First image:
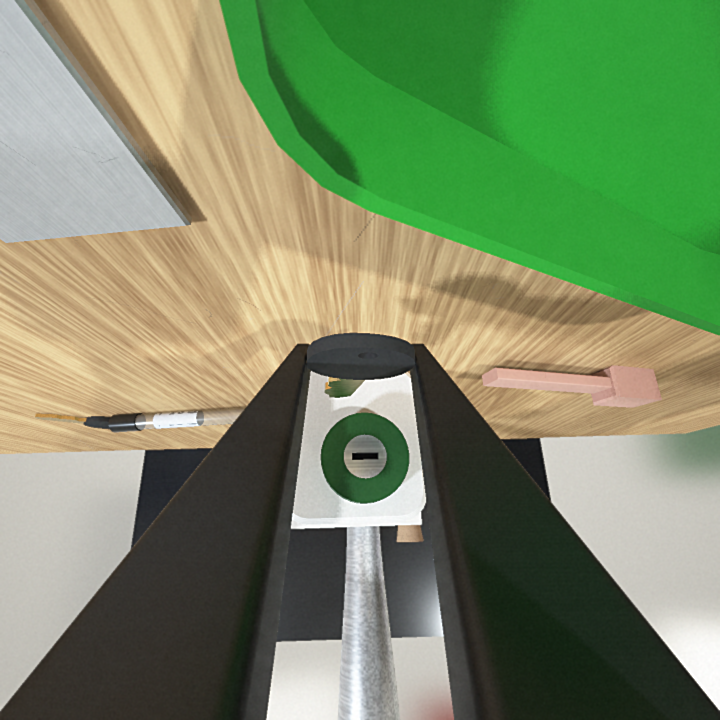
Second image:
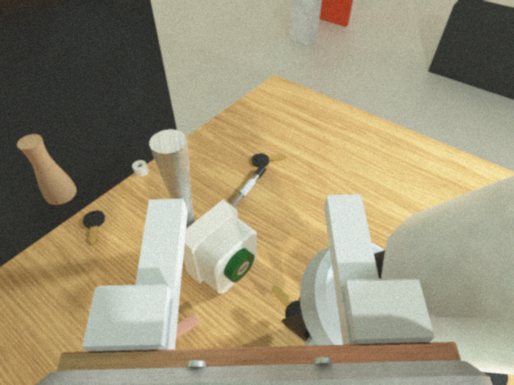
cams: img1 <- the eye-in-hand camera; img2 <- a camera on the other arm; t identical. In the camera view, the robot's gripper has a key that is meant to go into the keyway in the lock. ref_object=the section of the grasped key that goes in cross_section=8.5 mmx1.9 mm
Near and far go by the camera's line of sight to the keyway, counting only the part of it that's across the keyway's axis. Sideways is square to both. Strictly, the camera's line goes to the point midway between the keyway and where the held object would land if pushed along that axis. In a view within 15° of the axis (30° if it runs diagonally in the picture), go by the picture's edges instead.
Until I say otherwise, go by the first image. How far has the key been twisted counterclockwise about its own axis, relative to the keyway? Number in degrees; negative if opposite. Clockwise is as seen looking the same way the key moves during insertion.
-2
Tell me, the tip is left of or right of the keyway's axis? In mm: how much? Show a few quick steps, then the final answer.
Tip at (334, 394), keyway at (365, 456)
Gap along the axis ≈ 25.8 mm
Pushed straight in, it lands at (334, 414)
Its miss has a component of 31.1 px left
Scale that way ≈ 2.92 px/mm
Offset = 31.1 / 2.92 = 10.7 mm
Answer: 10.7 mm left
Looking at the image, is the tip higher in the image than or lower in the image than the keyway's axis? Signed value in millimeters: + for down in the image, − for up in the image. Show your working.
Tip at (334, 394), keyway at (365, 456)
Gap along the axis ≈ 25.8 mm
Pushed straight in, it lands at (334, 414)
Its miss has a component of 40.9 px up in the image
Scale that way ≈ 2.91 px/mm
Offset = 40.9 / 2.91 = 14.1 mm
Answer: -14.1
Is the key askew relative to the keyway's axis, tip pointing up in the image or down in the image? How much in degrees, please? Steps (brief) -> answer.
Tip at (334, 394)
30 mm back along its center line: (356, 363)
If it were straight, that would be at (333, 356)
The difference has a component of 5.9 px down in the image
At about 4.24 px/mm, that's 5.9 / 4.24 = 1.4 mm
Its tail end leans asin(1.4 / 30) = 3° that way, so its tip points up in the image
Answer: 3 degrees up
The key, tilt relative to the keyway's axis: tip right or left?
left
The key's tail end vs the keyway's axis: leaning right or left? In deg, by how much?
10 degrees right
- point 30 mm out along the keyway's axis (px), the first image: (372, 441)
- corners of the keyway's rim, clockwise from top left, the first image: (351, 452), (378, 452), (378, 459), (352, 460)
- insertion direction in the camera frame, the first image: [-0.05, 0.34, 0.94]
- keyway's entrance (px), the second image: (243, 268)
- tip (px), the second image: (272, 286)
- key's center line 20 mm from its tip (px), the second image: (288, 302)
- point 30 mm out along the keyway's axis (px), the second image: (269, 289)
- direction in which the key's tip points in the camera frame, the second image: [-0.62, -0.55, 0.56]
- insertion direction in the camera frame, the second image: [-0.75, -0.49, 0.44]
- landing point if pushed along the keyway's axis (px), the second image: (251, 268)
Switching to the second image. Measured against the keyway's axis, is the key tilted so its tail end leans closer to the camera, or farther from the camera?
closer
